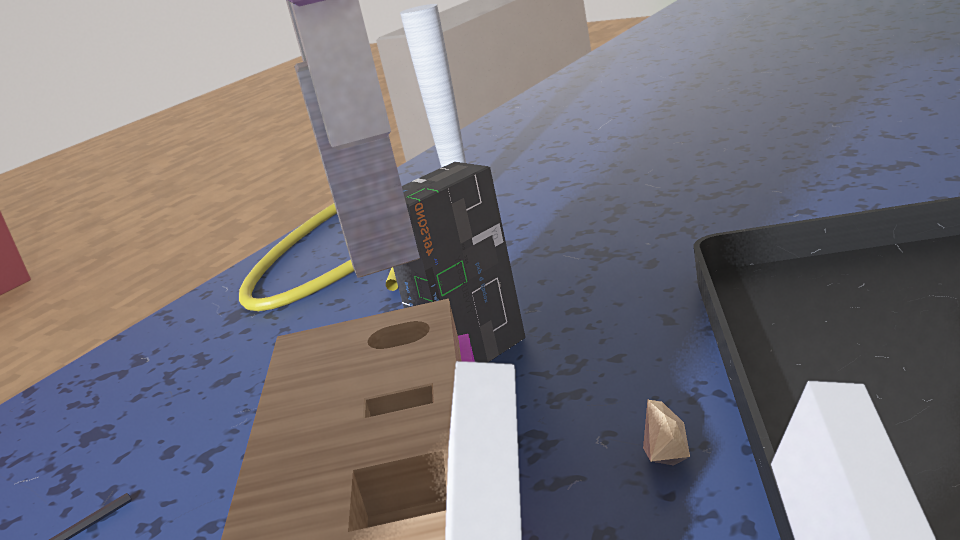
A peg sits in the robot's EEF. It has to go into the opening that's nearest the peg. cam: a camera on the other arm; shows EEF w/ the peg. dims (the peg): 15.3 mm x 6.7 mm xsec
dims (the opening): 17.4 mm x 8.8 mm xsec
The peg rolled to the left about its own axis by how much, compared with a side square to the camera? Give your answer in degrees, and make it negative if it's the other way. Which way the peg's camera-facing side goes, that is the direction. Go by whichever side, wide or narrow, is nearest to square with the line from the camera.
-5

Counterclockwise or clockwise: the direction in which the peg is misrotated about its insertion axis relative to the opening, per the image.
counterclockwise

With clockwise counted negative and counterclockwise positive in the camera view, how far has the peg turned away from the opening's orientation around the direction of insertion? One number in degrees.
+11°

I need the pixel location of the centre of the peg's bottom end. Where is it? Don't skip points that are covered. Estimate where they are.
(386, 264)

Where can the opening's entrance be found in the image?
(398, 400)

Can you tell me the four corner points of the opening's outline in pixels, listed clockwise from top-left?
(365, 398), (431, 384), (432, 402), (364, 417)

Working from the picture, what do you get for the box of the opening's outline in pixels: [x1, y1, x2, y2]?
[364, 384, 432, 417]

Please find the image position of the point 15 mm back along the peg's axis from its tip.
(370, 207)

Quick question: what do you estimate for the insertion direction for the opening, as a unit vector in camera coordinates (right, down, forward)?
[0.20, 0.90, 0.39]

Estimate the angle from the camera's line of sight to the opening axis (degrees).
59

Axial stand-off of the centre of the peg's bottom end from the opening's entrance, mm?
37.1 mm

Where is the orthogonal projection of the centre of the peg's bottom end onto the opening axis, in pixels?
(361, 269)

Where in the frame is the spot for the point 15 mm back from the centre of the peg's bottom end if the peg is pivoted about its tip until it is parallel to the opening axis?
(370, 205)

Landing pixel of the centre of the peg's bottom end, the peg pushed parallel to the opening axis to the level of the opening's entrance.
(421, 395)
